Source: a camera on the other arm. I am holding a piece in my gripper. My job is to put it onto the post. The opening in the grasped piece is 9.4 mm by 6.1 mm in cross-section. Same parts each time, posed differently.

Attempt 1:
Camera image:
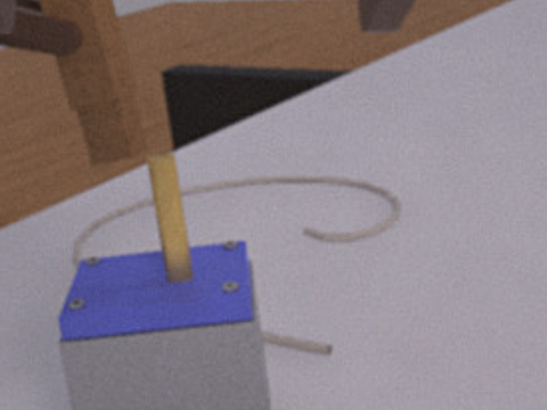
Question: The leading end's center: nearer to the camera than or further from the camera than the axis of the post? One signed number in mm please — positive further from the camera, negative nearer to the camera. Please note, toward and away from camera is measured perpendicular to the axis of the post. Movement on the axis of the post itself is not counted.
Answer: -0.7

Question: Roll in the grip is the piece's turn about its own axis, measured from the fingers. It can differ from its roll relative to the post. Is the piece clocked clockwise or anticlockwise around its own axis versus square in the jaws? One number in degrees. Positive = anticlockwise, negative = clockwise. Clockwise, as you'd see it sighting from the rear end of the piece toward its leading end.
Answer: 0
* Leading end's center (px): (120, 157)
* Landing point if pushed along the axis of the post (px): (121, 165)

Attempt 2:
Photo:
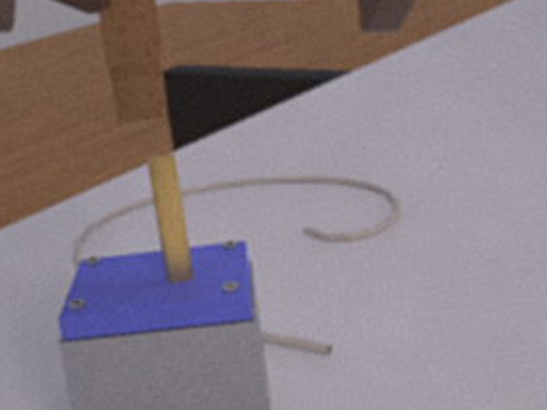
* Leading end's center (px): (142, 113)
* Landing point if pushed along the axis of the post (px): (150, 159)

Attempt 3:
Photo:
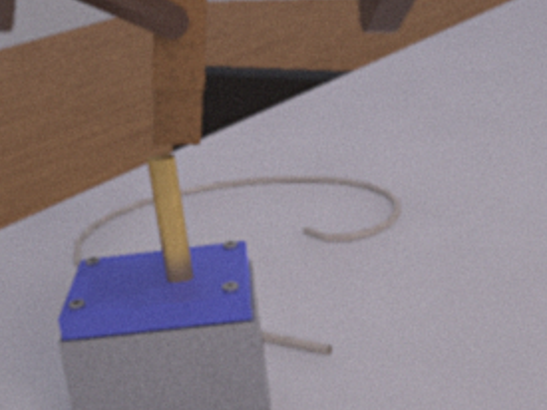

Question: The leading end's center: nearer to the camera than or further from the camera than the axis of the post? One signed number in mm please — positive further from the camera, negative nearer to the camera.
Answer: 10.0

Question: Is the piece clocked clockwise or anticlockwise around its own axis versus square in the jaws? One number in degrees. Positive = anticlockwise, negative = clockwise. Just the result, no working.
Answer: 0
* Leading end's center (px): (177, 139)
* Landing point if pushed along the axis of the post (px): (178, 146)

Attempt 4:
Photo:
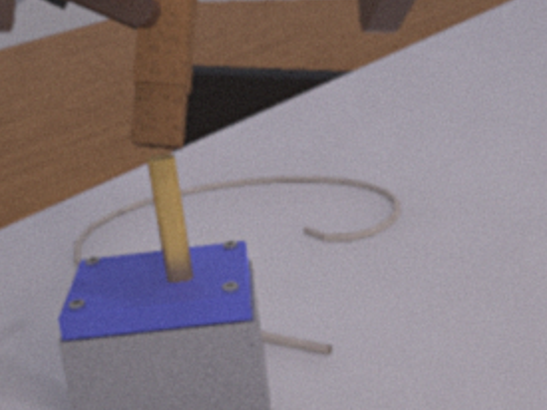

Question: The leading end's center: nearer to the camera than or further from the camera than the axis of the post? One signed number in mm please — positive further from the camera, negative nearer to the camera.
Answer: -1.3

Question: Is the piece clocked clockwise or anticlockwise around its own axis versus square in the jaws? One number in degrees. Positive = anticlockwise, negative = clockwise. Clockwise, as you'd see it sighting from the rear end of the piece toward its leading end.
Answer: 20
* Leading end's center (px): (157, 146)
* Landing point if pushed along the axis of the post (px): (159, 159)
